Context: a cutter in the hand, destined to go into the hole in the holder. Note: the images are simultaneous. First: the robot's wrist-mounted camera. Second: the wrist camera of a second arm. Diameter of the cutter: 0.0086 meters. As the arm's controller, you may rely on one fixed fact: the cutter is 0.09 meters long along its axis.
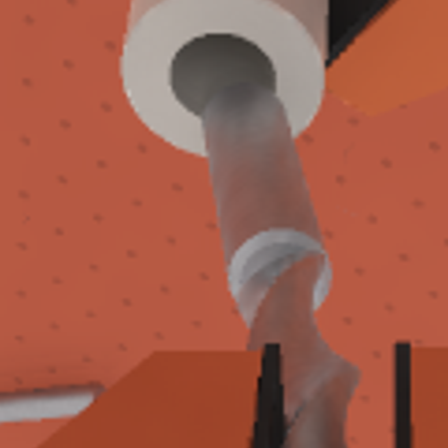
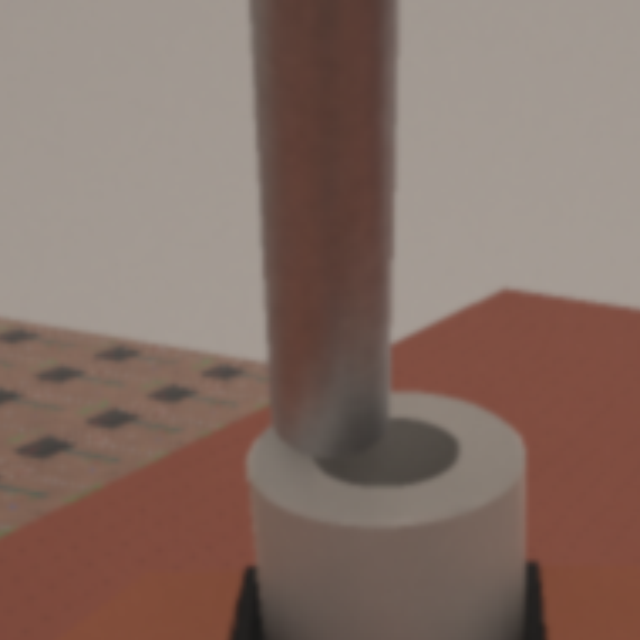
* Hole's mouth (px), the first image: (223, 79)
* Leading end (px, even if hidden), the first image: (244, 121)
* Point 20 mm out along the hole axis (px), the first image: (209, 204)
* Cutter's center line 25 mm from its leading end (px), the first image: (265, 212)
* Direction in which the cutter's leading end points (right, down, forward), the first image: [-0.17, -0.49, 0.85]
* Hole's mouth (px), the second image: (386, 451)
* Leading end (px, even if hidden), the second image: (330, 423)
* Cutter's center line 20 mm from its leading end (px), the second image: (327, 200)
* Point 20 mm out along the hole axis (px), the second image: (373, 180)
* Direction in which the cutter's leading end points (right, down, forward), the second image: [-0.07, 0.61, 0.79]
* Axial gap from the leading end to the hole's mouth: 1.2 mm
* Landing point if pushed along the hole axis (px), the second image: (331, 438)
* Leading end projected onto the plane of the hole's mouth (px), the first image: (245, 114)
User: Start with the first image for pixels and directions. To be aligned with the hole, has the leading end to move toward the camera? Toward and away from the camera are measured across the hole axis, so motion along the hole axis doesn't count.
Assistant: Yes
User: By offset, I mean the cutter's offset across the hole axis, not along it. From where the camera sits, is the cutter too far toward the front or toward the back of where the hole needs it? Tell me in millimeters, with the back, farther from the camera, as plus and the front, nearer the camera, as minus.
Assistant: +3.8 mm
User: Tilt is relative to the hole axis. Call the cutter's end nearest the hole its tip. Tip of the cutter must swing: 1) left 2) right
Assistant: 2
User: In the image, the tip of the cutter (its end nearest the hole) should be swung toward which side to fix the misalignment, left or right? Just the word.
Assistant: right
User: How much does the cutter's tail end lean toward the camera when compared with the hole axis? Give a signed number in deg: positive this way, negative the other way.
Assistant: 18
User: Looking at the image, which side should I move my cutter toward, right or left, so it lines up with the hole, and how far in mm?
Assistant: Left, 2.5 mm
